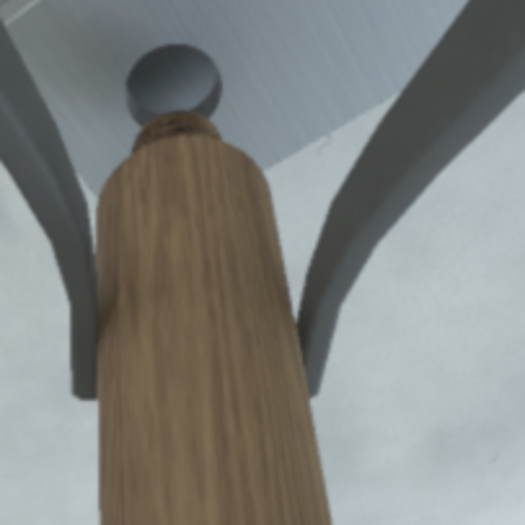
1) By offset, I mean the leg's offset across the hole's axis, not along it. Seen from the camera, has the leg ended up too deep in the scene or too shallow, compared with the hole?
Too deep

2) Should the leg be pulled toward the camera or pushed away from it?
pulled

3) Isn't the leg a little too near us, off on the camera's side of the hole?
No
